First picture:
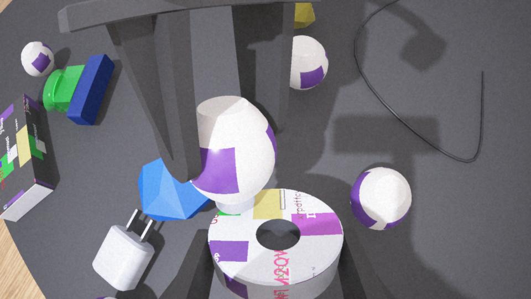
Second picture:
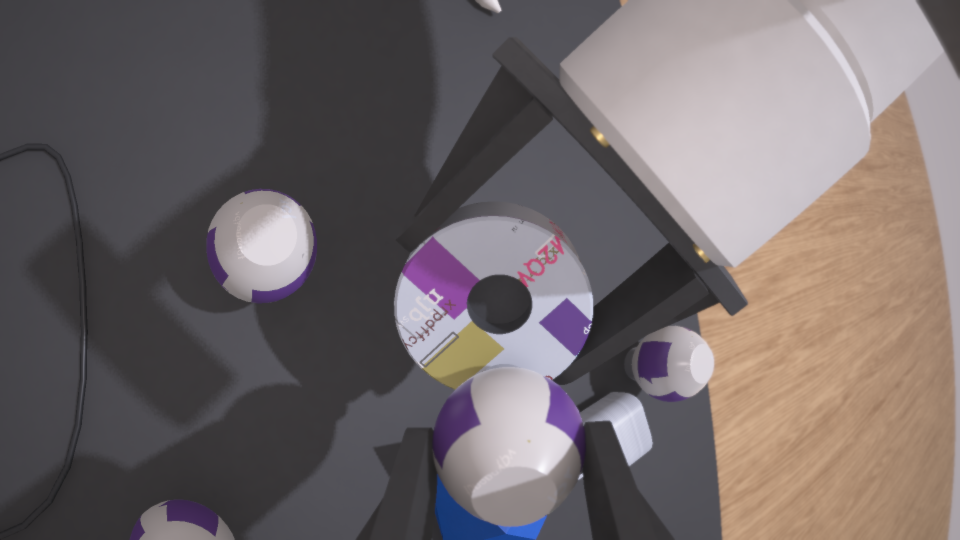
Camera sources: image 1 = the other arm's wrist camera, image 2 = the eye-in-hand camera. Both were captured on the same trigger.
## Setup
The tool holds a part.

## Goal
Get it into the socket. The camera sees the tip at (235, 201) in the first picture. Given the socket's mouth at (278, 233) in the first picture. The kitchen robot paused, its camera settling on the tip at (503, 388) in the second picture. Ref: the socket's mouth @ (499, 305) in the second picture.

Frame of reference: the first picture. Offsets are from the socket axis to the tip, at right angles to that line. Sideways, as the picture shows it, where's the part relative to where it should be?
Too far left
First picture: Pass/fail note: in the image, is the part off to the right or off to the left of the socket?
Off to the left
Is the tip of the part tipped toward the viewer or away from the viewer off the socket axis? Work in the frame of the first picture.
Away
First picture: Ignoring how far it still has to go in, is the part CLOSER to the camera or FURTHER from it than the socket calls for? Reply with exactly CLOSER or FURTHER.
FURTHER
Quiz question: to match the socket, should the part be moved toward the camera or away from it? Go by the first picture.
Toward it
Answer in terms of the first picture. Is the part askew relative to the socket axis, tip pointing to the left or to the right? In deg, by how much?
Right, 1°
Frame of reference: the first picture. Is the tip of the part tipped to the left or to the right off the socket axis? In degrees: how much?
Right, 1°
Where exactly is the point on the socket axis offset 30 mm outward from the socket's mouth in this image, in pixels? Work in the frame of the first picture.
(277, 163)
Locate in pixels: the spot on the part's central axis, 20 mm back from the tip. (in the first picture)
(229, 159)
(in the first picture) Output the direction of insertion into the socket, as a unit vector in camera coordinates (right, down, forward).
[0.03, 0.87, 0.49]
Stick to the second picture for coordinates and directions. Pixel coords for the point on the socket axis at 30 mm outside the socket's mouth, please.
(500, 368)
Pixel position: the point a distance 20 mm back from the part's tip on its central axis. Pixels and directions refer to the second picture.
(508, 434)
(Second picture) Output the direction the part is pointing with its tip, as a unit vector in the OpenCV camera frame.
[-0.02, -0.33, 0.94]
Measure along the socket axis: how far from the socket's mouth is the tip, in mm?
2.9 mm
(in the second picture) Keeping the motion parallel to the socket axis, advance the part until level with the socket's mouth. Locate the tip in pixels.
(503, 382)
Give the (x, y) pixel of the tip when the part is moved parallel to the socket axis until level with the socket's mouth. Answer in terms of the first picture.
(236, 206)
